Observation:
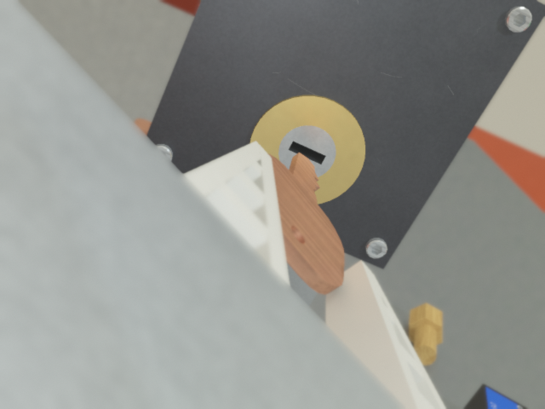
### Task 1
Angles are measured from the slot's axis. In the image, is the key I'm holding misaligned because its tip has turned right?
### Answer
Yes

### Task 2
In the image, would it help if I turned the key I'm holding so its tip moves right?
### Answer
No

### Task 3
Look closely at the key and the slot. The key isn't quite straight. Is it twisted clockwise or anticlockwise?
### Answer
clockwise

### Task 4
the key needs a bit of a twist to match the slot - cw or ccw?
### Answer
ccw

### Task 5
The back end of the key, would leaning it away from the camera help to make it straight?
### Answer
Yes

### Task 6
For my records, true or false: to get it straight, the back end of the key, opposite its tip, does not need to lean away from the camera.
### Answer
False

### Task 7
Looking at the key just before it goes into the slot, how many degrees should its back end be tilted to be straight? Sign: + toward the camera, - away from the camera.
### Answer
-3.4°
